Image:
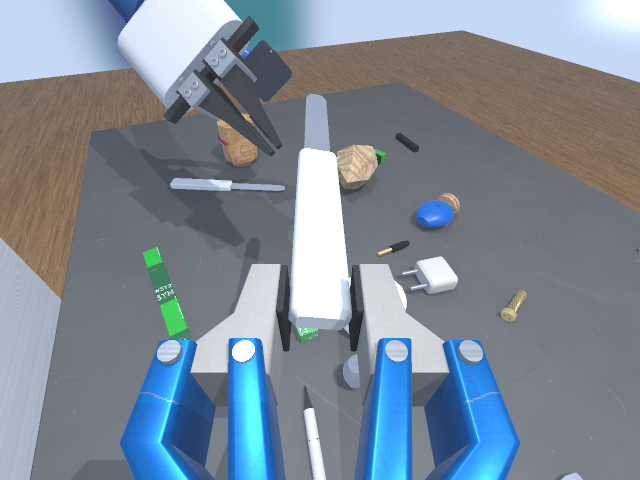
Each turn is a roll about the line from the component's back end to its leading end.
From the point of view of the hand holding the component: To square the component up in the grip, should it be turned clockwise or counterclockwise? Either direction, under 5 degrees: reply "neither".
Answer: counterclockwise
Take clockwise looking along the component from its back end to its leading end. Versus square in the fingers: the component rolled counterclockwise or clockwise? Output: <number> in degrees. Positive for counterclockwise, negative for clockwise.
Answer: -11
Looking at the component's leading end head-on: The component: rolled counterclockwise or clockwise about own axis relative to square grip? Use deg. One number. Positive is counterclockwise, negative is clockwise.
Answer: 11
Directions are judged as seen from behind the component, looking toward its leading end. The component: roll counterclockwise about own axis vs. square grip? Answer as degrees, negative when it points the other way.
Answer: -11
